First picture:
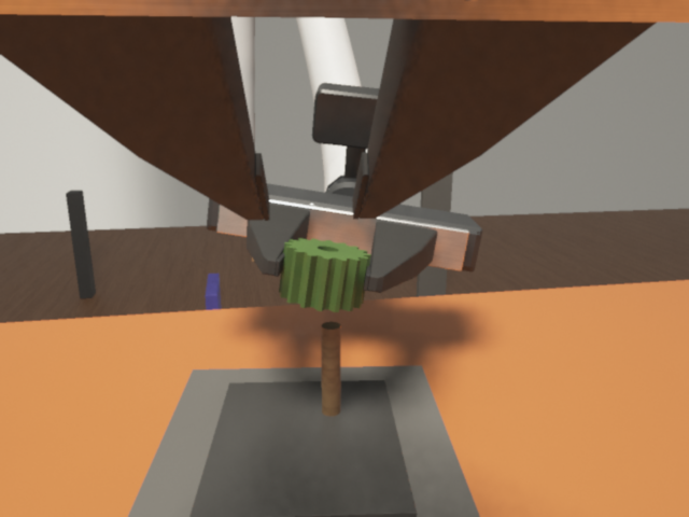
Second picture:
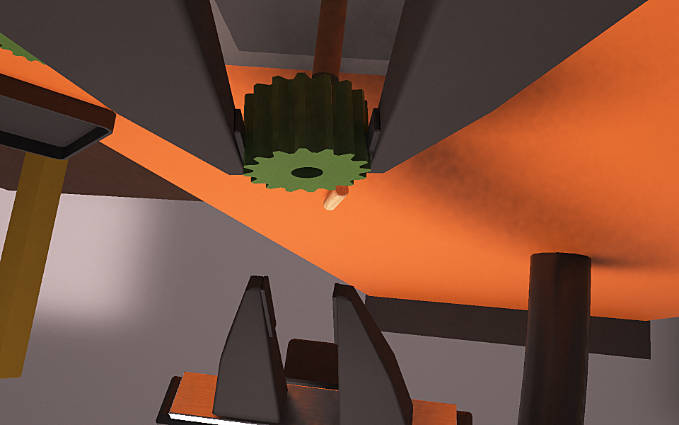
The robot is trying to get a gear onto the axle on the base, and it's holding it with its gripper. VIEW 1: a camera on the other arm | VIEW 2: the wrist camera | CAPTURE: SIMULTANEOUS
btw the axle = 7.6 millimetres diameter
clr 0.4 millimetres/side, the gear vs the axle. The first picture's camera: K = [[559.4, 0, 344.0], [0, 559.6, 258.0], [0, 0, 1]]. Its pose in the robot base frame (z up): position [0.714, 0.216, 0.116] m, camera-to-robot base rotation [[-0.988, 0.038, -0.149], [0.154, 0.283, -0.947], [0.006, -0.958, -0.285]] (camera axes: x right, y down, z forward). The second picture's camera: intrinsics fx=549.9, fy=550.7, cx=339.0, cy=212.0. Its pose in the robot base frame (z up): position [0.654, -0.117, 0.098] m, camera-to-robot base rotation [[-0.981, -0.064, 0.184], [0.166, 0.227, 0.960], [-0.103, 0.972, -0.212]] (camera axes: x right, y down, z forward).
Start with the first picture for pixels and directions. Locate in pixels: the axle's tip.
(331, 325)
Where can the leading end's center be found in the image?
(321, 297)
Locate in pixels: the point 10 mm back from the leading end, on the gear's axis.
(324, 272)
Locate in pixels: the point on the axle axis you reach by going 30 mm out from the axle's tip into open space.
(331, 250)
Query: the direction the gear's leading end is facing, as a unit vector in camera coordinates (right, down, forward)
[-0.15, 0.96, 0.23]
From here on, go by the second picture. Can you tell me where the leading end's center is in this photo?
(305, 104)
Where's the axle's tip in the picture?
(325, 78)
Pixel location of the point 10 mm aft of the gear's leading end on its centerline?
(306, 139)
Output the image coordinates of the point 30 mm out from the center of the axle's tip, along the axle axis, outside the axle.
(313, 182)
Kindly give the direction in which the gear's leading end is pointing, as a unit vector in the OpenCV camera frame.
[-0.04, -0.96, 0.27]
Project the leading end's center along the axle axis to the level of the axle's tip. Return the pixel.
(310, 70)
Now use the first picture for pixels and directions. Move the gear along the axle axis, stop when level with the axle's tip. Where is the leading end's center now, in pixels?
(321, 321)
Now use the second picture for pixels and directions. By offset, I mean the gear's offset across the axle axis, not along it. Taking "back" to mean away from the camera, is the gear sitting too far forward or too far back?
too far forward
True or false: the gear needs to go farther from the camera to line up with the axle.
True
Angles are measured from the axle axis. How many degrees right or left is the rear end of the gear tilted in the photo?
7.6° right.
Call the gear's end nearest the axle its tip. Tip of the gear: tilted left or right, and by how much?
Left by 7.6°
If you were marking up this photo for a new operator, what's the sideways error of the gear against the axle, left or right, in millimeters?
Left, 4 mm
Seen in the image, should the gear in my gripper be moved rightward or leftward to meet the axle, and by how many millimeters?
Rightward, 4 mm
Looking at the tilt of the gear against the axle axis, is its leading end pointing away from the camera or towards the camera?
Away
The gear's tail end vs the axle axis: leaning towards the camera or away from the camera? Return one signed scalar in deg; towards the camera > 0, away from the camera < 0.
4.2
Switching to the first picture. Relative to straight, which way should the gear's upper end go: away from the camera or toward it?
Its upper end should go toward the camera.
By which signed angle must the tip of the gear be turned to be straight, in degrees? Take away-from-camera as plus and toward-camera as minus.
+3.1°
